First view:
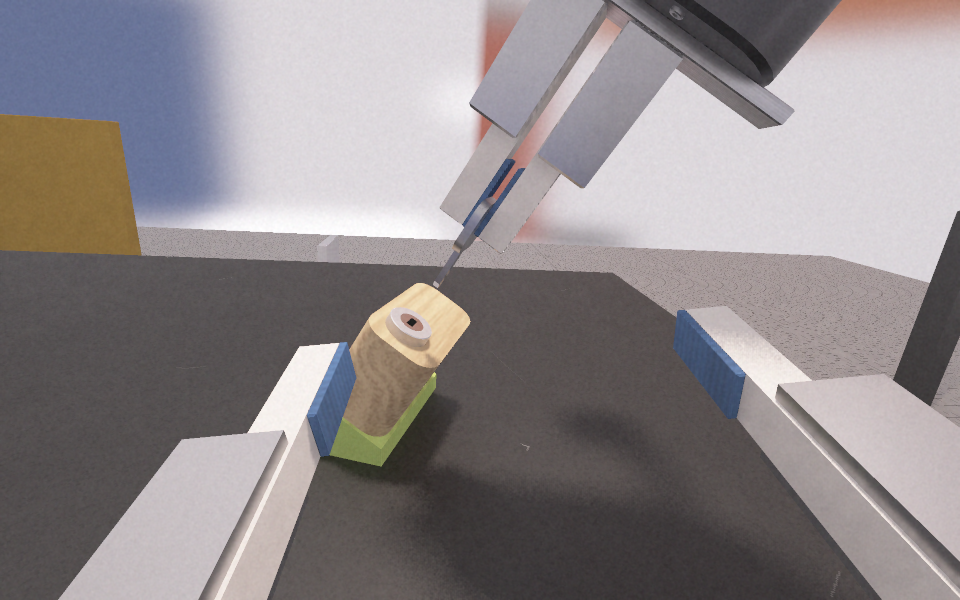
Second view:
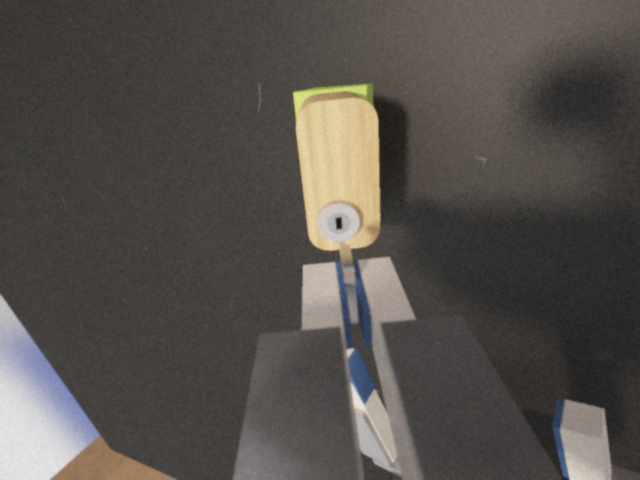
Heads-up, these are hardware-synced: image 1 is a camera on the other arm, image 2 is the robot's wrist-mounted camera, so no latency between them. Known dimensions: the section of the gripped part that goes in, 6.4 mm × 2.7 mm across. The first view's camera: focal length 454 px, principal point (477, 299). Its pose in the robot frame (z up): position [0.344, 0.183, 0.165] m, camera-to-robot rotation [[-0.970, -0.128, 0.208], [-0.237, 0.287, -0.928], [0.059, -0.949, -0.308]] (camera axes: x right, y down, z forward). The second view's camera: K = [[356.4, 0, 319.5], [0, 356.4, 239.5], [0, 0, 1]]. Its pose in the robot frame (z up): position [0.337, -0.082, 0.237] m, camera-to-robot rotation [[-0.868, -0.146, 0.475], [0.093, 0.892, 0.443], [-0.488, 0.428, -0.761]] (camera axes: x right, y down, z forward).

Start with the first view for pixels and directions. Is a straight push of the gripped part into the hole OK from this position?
Yes. It's lined up and straight, so slide it straight in.
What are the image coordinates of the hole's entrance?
(411, 322)
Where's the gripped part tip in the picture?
(435, 285)
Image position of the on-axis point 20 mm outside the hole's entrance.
(433, 290)
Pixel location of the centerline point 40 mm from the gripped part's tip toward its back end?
(483, 213)
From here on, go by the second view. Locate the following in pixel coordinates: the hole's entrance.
(339, 223)
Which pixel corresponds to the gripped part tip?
(341, 242)
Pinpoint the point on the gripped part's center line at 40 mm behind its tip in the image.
(349, 291)
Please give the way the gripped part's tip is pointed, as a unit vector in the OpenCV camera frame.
[-0.02, -0.44, 0.90]
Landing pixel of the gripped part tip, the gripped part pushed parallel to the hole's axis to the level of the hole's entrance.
(338, 223)
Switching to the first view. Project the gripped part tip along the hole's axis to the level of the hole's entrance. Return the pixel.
(411, 322)
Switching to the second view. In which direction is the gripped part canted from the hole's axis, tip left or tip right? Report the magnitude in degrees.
0 degrees
